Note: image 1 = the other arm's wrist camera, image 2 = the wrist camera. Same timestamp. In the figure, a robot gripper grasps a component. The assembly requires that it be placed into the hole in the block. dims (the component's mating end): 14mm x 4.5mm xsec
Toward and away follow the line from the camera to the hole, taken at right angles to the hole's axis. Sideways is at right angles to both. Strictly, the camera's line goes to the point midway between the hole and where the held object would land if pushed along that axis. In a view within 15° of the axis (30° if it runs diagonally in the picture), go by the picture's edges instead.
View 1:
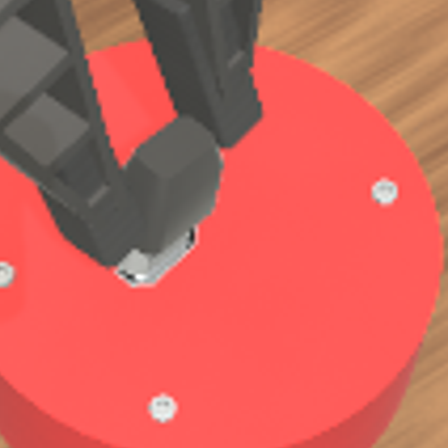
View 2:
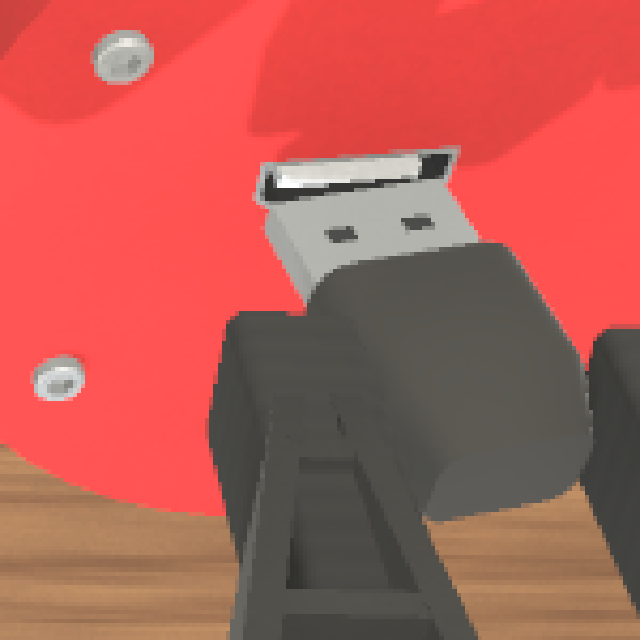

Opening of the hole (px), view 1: (161, 252)
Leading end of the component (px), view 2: (348, 209)
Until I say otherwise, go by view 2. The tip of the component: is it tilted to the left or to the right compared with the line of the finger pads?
Left
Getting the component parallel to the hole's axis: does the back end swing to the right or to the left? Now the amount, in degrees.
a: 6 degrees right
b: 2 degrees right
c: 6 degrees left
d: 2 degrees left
c
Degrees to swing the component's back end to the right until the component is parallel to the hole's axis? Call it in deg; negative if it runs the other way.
-6
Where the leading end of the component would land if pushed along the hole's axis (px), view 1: (156, 258)
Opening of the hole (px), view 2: (353, 183)
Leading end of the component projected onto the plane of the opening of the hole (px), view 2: (337, 185)
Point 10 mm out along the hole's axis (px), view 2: (397, 280)
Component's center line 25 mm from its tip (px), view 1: (174, 150)
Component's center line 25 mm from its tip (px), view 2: (502, 466)
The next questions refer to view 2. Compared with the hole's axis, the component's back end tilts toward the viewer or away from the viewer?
Away
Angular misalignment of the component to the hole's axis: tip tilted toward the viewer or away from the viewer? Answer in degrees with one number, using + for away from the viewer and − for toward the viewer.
-3
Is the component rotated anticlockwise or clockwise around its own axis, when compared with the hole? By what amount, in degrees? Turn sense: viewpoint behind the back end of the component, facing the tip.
Clockwise, 2 degrees
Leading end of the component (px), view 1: (156, 249)
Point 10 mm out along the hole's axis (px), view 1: (163, 219)
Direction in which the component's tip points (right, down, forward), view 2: [-0.29, -0.69, 0.66]
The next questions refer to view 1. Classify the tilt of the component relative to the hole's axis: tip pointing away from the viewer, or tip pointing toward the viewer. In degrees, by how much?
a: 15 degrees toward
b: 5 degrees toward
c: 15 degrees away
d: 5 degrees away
b
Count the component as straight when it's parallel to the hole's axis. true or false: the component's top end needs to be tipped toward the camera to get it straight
true
